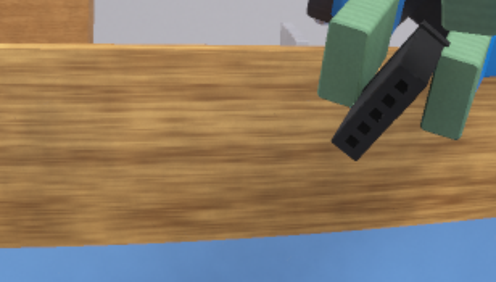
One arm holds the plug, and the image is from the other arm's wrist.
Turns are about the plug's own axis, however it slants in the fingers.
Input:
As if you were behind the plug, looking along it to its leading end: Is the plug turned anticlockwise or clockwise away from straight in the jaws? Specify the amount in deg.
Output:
26 degrees anticlockwise
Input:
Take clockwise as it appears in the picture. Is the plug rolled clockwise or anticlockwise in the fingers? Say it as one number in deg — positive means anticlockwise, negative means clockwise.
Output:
-26
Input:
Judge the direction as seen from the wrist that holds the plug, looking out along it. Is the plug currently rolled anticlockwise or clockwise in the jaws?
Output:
Anticlockwise
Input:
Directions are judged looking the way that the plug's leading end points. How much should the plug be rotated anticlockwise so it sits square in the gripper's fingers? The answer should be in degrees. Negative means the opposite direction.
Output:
-26
